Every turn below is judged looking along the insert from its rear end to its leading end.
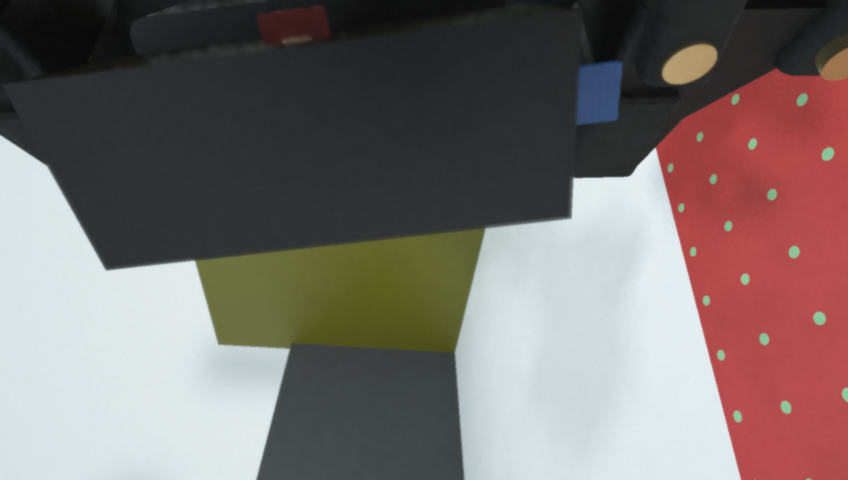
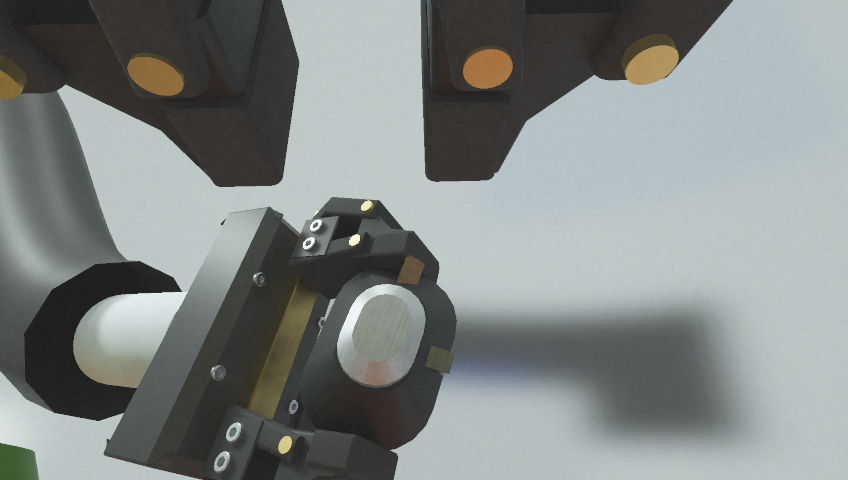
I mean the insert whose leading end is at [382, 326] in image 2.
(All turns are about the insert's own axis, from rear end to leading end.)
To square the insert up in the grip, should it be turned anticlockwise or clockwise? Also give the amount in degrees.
6 degrees clockwise
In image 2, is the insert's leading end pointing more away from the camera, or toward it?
Toward
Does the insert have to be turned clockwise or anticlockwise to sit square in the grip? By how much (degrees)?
6 degrees clockwise
